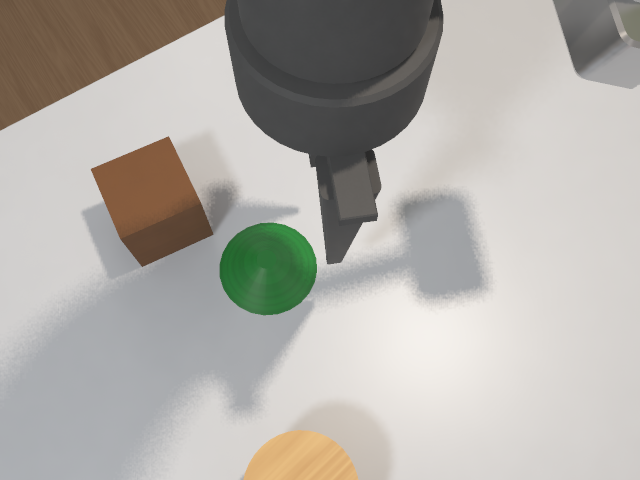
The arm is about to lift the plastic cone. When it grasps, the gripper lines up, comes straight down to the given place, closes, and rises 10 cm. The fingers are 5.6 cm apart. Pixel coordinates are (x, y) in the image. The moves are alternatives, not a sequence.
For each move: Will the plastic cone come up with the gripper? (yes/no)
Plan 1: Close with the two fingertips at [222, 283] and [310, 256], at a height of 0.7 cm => no
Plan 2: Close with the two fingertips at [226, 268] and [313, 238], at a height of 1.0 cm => no
